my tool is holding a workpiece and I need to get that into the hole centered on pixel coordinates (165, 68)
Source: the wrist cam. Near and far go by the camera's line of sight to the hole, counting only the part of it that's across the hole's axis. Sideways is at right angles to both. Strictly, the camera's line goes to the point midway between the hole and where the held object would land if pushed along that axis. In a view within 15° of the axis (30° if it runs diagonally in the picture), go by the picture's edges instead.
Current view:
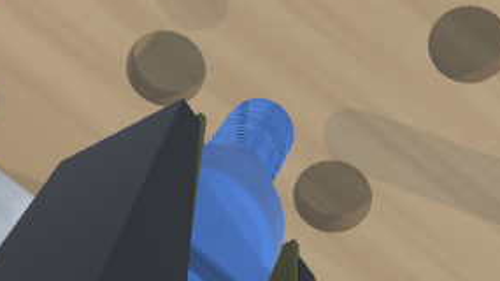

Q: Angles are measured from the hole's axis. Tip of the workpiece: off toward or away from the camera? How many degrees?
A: Away, 5.8°
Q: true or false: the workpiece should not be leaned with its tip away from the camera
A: true
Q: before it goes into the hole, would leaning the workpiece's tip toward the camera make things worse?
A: no
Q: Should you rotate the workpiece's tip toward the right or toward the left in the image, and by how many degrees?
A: Toward the left, 5.3°
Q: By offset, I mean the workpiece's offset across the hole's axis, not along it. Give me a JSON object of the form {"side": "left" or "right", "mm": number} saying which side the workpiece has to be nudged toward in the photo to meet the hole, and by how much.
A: {"side": "left", "mm": 12.7}
